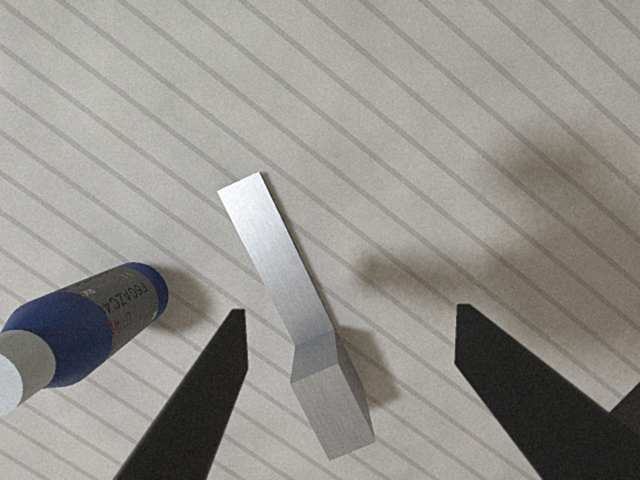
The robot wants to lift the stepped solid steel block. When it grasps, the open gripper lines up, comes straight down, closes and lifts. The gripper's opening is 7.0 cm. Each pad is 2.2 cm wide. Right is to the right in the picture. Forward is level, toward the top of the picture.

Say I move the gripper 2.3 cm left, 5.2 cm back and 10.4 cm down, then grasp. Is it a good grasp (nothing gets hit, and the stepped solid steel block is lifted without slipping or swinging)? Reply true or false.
true
